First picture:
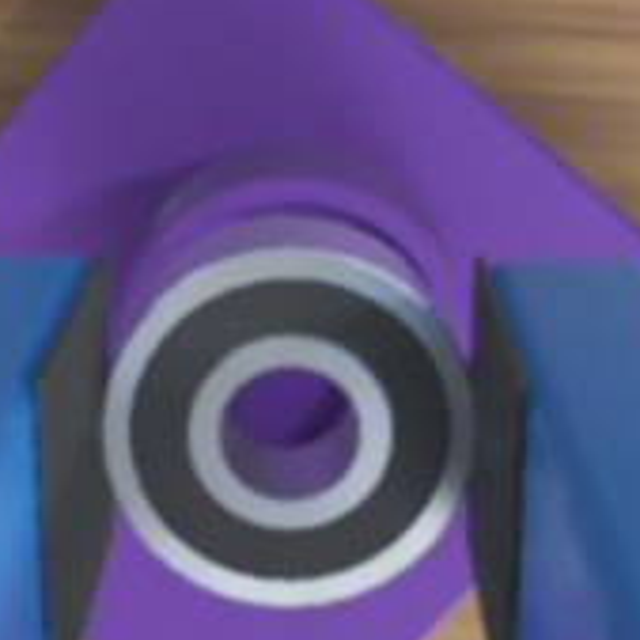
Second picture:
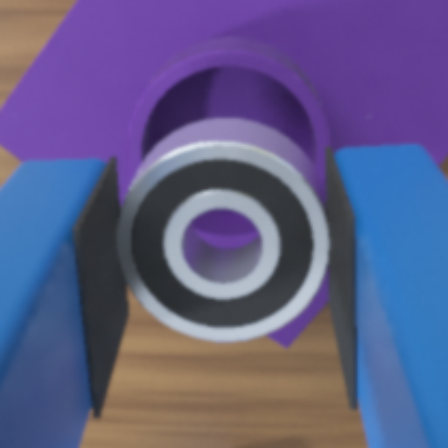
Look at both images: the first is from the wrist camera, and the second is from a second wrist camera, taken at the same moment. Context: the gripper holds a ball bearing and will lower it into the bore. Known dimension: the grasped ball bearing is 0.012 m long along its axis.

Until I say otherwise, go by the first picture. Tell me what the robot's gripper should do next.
Swing the ball bearing's rear end 2.4° to the left, pivoting on its leading end. Move the ball bearing 3.5 mm further from the camera. Then push it straight in.
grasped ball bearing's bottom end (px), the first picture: (286, 386)
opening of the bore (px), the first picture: (292, 349)
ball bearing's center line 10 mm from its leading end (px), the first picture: (289, 424)
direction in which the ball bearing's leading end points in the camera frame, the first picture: [-0.04, -0.13, 0.99]
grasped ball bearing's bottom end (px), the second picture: (227, 214)
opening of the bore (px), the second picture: (228, 152)
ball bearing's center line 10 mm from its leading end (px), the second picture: (223, 239)
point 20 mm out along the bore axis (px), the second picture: (226, 187)
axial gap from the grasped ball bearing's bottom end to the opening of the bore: 21.4 mm
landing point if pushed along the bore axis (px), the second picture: (230, 173)
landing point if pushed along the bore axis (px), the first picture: (291, 312)

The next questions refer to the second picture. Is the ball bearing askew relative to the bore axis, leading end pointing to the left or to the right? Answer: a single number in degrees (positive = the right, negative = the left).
+2.4

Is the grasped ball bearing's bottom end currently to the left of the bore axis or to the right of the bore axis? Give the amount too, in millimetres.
right, 0.2 mm
